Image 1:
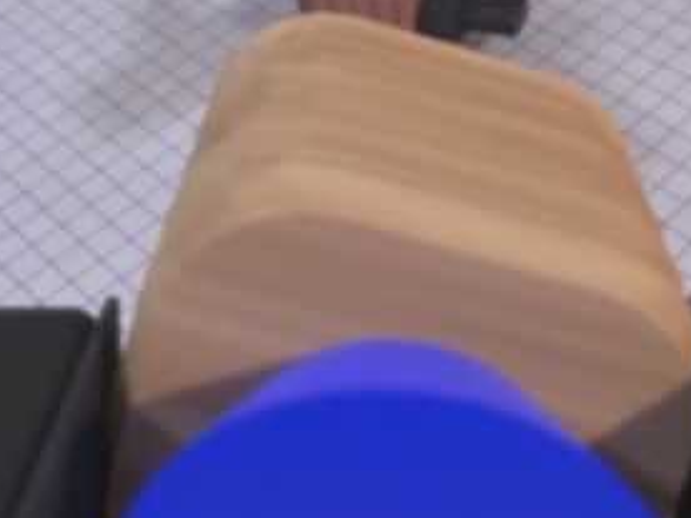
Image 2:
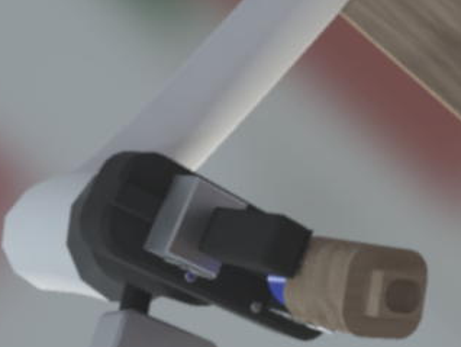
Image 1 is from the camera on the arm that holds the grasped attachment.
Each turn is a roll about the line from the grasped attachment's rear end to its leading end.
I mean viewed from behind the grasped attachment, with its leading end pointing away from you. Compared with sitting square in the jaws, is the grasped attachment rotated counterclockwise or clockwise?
clockwise

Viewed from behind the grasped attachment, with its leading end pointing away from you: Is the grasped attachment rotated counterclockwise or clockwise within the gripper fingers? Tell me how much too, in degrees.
clockwise, 17.2 degrees
